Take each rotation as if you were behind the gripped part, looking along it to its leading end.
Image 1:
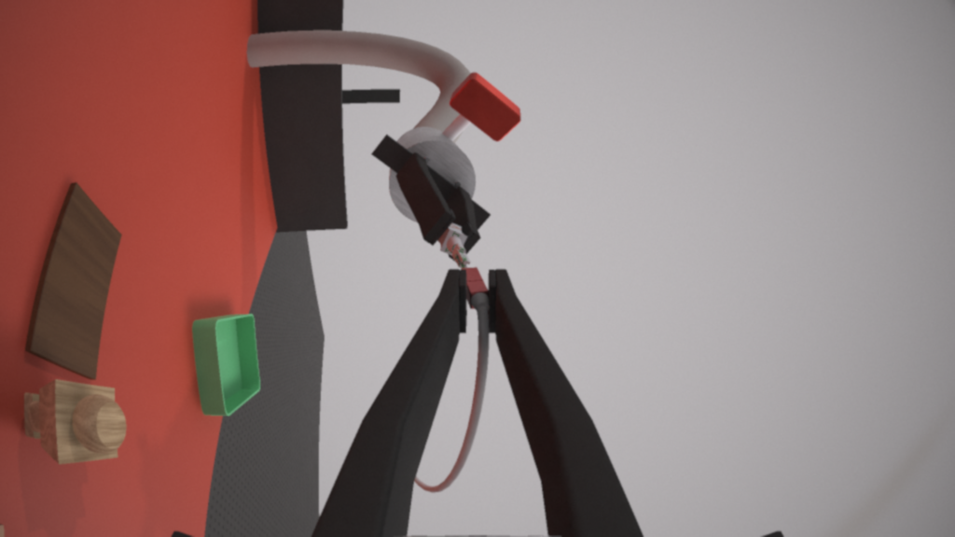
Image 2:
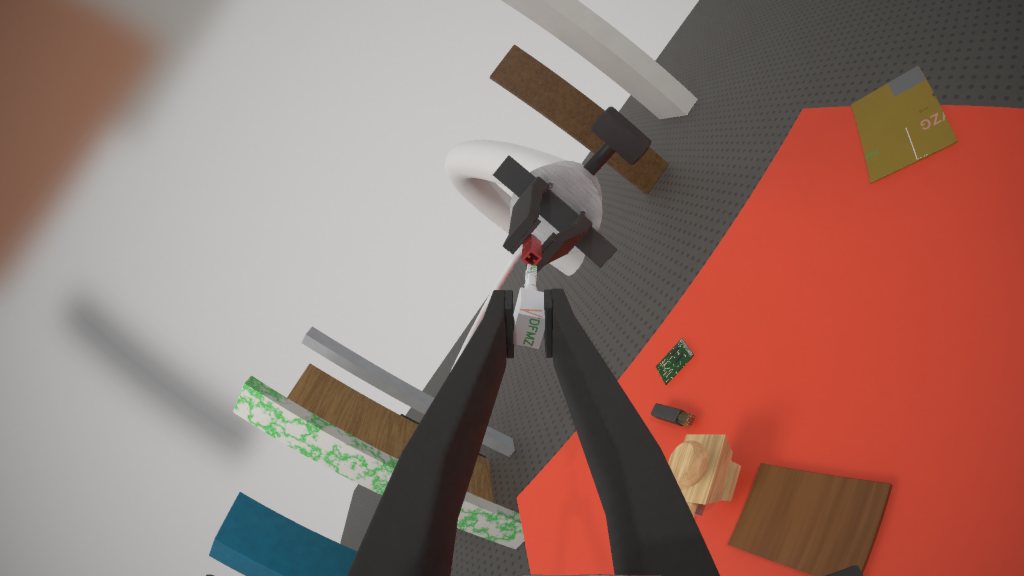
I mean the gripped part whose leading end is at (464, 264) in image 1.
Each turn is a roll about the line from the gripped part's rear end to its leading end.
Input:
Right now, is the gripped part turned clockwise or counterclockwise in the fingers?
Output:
Clockwise
